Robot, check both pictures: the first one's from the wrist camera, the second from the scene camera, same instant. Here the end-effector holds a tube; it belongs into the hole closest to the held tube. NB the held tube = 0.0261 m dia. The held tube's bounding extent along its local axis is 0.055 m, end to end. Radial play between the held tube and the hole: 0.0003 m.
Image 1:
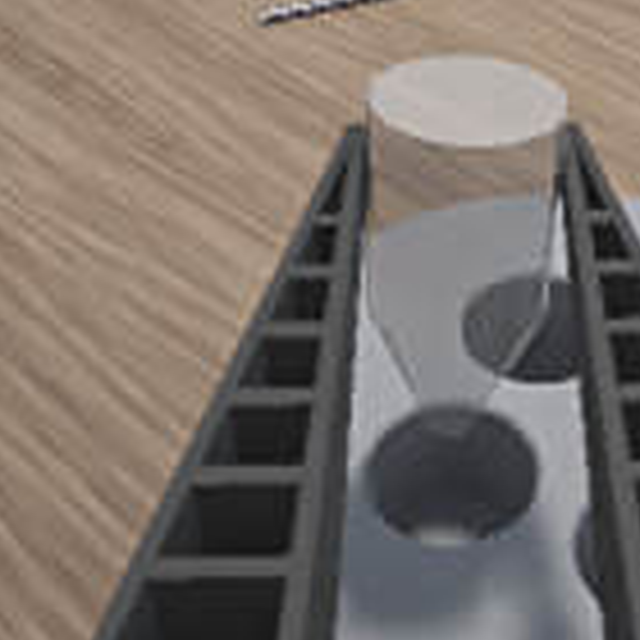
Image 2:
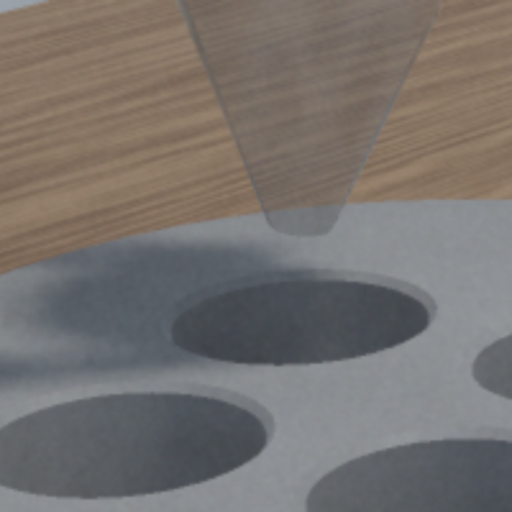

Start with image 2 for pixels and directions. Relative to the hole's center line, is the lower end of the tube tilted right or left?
left
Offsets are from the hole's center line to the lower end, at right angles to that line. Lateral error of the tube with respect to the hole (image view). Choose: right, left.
Right
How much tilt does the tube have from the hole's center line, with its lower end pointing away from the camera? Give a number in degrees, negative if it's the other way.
+4
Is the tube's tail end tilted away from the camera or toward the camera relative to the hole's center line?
toward
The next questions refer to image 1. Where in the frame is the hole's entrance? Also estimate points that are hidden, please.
x=451, y=468
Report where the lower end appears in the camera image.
x=448, y=421
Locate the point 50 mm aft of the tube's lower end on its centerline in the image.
x=465, y=128
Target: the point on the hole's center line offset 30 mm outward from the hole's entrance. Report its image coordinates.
x=448, y=328
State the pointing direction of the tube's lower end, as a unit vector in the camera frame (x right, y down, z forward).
[-0.05, 0.88, 0.47]
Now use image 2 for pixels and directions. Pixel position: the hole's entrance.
x=300, y=315
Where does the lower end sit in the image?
x=300, y=224
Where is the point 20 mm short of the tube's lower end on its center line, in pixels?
x=305, y=27
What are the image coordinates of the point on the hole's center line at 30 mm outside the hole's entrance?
x=267, y=17
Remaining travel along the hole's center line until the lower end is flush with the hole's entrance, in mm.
9.5 mm
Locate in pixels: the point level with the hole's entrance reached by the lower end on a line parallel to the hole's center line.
x=310, y=313
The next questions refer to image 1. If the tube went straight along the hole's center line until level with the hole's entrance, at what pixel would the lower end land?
x=449, y=463
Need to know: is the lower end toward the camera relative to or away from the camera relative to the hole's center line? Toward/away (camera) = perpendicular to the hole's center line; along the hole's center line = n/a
away
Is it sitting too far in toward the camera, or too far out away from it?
Too far out away from it
